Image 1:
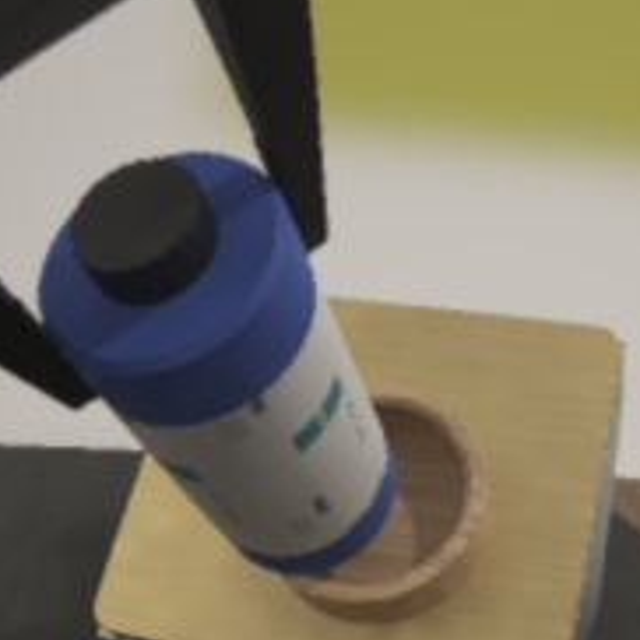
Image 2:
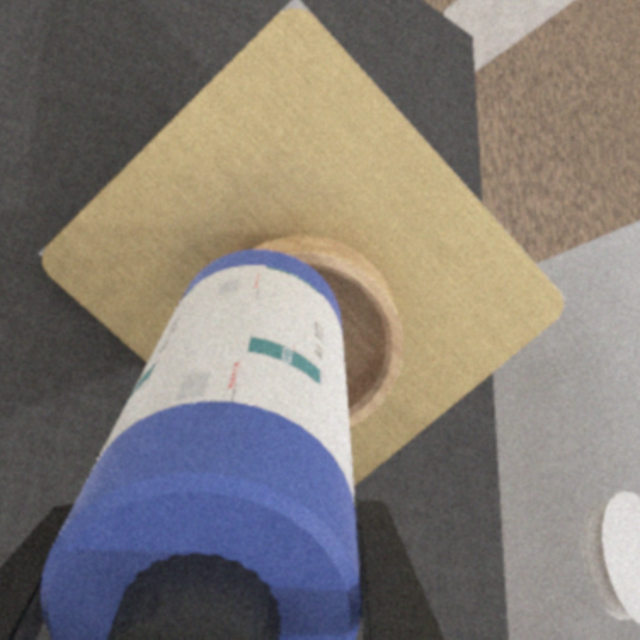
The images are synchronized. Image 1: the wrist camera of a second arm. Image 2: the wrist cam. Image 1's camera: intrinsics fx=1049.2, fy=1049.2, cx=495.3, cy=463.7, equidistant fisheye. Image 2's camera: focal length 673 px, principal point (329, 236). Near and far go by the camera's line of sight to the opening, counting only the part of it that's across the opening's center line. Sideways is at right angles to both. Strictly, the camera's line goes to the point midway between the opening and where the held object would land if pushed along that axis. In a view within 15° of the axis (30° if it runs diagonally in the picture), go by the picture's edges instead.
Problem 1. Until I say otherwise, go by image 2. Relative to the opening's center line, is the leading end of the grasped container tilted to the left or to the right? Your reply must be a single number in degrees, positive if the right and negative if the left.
0.9
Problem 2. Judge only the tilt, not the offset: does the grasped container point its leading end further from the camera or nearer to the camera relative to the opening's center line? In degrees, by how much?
nearer, 1.5°
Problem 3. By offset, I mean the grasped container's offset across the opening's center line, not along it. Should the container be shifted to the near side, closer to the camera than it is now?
No
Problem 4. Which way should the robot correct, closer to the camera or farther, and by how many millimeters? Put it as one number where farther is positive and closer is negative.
+8.4 mm
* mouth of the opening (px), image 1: (364, 488)
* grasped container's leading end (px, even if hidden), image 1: (306, 489)
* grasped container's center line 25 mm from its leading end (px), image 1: (282, 452)
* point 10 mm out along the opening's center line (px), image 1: (357, 473)
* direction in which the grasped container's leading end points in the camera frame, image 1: [0.10, 0.41, 0.91]
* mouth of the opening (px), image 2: (302, 349)
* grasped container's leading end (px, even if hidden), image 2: (260, 324)
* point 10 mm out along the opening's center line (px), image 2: (302, 362)
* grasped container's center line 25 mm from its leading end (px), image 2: (253, 358)
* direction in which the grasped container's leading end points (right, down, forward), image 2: [-0.01, -0.29, 0.96]
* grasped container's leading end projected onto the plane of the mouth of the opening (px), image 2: (260, 323)
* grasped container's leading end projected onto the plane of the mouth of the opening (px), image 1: (307, 490)
